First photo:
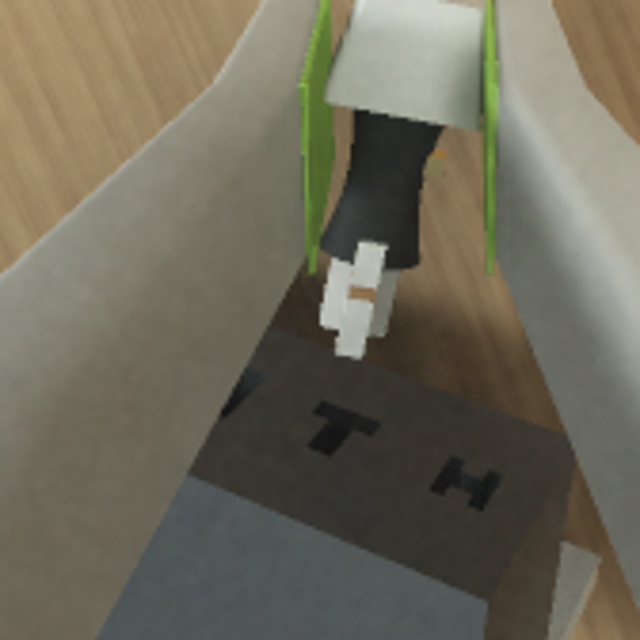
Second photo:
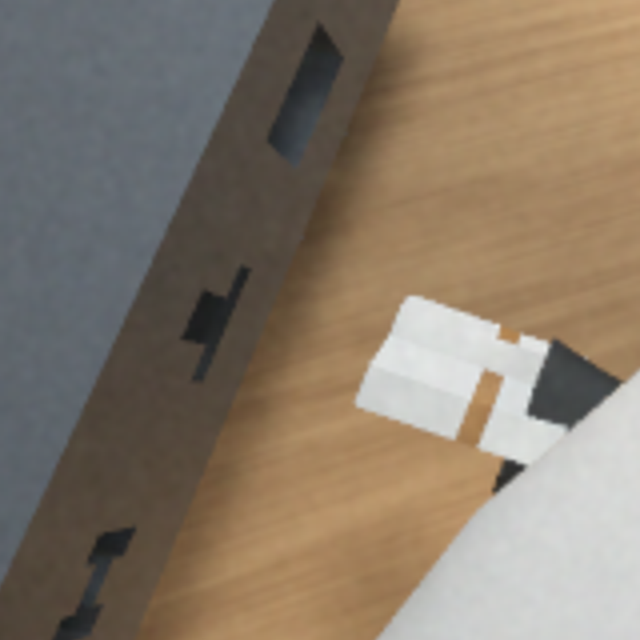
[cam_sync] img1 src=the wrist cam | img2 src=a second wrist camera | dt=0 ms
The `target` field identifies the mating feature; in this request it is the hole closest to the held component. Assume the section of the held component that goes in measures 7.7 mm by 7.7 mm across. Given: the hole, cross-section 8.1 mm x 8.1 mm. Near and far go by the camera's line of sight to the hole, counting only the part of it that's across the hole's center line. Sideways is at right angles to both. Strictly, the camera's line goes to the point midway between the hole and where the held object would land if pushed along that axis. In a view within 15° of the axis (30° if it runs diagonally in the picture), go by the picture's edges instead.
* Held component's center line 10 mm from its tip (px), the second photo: (509, 408)
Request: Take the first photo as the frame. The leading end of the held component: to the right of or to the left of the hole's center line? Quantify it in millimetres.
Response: Right, 0.7 mm
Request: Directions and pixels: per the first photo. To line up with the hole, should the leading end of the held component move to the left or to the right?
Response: Left
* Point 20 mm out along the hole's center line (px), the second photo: (492, 394)
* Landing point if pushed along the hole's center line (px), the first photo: (343, 421)
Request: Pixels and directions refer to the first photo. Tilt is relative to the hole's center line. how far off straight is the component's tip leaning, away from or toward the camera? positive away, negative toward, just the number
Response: -3°
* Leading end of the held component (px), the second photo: (376, 362)
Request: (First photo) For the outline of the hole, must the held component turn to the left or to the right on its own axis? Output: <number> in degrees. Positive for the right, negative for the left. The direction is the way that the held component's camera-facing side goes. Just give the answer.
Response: -24
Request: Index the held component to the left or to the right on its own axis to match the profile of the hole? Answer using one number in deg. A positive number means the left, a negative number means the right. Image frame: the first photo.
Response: 24
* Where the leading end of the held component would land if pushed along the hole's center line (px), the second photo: (219, 320)
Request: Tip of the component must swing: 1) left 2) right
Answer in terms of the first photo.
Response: 2
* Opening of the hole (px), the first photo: (335, 431)
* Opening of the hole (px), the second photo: (210, 319)
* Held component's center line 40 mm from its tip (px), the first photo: (421, 10)
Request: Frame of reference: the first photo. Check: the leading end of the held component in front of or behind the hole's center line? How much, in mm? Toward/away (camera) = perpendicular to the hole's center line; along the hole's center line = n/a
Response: Behind, 1.8 mm
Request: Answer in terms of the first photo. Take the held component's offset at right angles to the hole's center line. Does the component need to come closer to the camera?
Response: Yes.
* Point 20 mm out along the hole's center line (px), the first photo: (349, 280)
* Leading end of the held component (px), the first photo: (350, 338)
